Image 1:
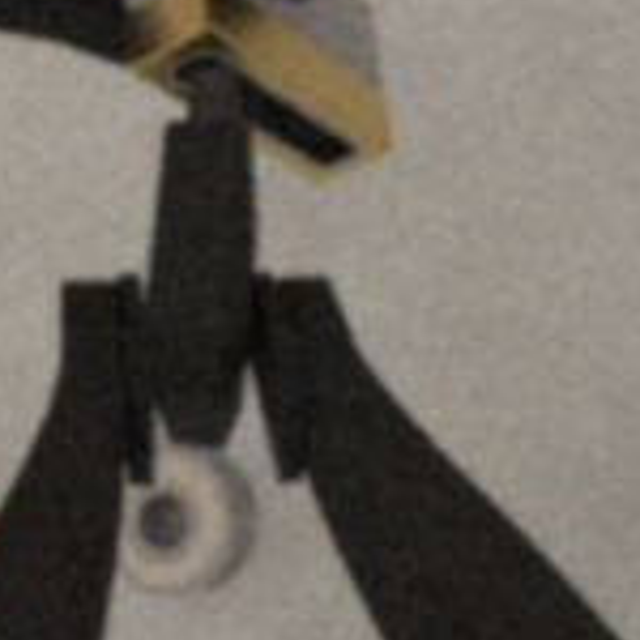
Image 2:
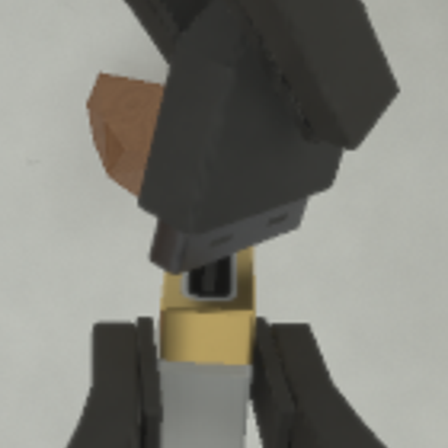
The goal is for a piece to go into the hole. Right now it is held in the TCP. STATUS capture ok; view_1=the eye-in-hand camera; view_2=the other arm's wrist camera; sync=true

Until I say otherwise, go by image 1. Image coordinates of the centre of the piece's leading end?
[221, 128]
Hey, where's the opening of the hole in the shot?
[270, 113]
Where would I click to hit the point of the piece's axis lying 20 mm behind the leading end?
[204, 300]
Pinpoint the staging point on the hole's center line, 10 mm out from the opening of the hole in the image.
[278, 189]
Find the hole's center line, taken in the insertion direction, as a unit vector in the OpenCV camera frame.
[-0.01, -0.88, 0.47]
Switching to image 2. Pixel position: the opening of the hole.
[211, 245]
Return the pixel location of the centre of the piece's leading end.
[229, 242]
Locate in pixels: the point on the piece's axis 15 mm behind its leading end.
[259, 136]
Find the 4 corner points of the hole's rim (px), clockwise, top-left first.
[194, 201], [231, 203], [231, 299], [185, 296]
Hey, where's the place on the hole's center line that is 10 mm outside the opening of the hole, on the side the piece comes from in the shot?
[214, 178]
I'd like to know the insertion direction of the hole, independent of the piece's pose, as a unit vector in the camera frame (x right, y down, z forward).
[0.01, 0.87, 0.50]
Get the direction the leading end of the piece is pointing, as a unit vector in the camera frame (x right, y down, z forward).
[-0.19, 0.84, 0.52]
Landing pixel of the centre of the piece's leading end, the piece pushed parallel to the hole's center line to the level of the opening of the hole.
[227, 268]
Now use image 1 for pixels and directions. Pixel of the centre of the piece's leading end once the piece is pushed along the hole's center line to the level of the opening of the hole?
[219, 100]
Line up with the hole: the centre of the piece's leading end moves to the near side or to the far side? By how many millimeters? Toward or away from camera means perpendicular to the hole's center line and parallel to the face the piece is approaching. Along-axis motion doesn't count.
3.8 mm to the far side
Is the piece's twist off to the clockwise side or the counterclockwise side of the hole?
clockwise
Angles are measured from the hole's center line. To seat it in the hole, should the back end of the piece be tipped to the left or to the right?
right
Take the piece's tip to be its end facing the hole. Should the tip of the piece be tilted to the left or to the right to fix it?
The tip should be tilted to the left.
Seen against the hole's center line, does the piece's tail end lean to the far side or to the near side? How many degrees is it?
7° to the far side
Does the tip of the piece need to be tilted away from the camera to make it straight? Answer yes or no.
yes
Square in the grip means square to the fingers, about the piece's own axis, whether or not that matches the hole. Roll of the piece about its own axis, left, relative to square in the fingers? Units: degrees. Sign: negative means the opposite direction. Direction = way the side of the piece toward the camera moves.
9
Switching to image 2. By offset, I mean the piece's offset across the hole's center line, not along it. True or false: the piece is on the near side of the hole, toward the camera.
True
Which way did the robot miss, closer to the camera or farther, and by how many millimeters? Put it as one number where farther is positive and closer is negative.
-6.3 mm
